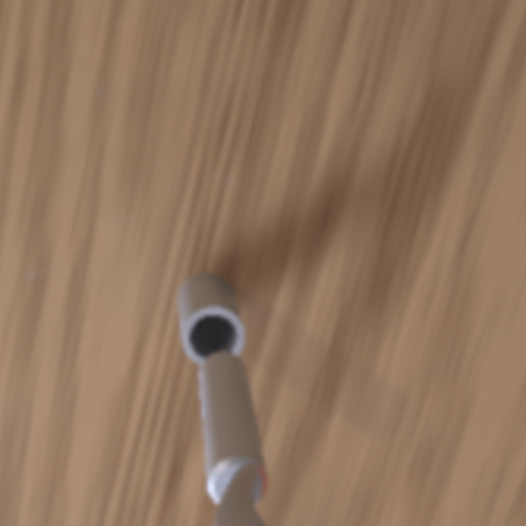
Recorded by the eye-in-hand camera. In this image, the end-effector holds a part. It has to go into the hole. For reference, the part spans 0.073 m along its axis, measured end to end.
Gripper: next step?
Move the part 6.3 mm away from the camera. Then push it straight in.
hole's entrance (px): [213, 337]
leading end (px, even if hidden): [222, 372]
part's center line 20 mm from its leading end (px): [231, 435]
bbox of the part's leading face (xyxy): [203, 354, 241, 390]
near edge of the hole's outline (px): [208, 314]
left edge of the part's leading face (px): [203, 375]
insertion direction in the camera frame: [-0.05, -0.29, 0.96]
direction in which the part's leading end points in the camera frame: [-0.04, -0.31, 0.95]
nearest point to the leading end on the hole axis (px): [227, 414]
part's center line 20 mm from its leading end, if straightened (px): [234, 432]
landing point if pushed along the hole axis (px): [208, 301]
